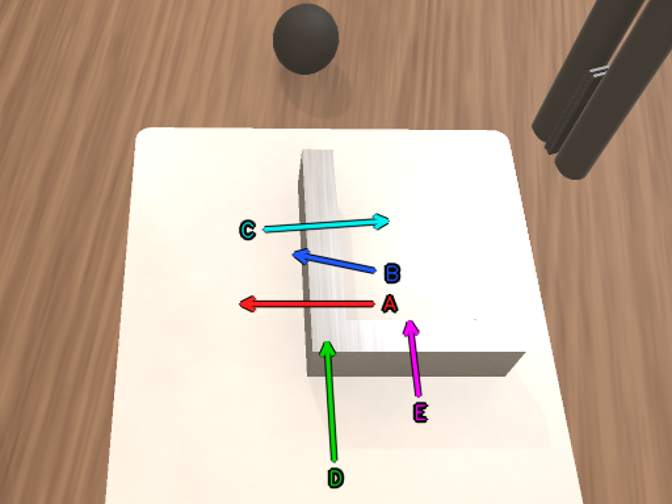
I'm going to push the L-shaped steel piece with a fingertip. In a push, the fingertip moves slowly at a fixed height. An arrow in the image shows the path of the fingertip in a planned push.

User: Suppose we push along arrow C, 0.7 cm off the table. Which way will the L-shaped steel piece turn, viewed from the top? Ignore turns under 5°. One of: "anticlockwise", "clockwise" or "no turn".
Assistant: clockwise
